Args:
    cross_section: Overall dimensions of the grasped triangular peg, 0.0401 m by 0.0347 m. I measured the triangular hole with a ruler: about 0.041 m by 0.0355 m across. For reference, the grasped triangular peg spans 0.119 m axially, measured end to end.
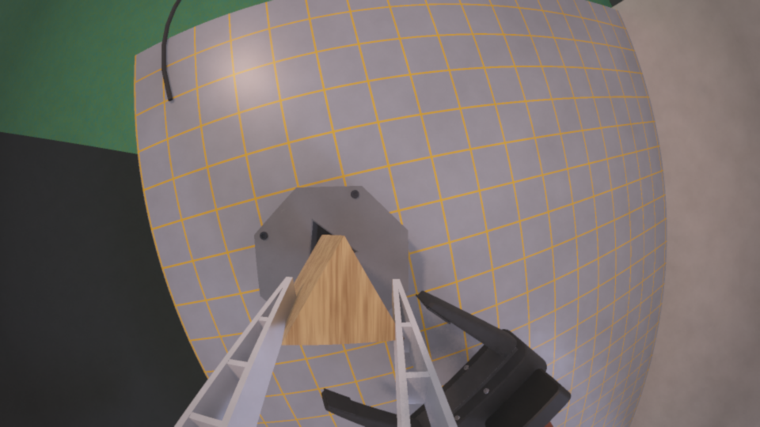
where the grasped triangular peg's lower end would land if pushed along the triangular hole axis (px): (323, 261)

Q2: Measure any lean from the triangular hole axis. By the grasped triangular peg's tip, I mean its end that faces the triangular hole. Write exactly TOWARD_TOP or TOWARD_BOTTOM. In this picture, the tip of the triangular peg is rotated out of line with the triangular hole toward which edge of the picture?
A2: TOWARD_BOTTOM
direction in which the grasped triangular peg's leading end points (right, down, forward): [-0.25, 0.07, 0.96]
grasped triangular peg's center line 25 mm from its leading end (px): (324, 271)
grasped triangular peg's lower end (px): (322, 267)

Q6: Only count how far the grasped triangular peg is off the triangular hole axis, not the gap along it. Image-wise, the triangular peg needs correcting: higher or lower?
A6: Higher

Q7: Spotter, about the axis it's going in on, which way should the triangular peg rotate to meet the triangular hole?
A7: Counterclockwise

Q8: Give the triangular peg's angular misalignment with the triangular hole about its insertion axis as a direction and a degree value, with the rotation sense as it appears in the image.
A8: clockwise 26 deg
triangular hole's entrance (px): (325, 249)

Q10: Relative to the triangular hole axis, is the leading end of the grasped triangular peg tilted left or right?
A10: left

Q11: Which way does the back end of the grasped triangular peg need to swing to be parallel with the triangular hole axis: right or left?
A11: left
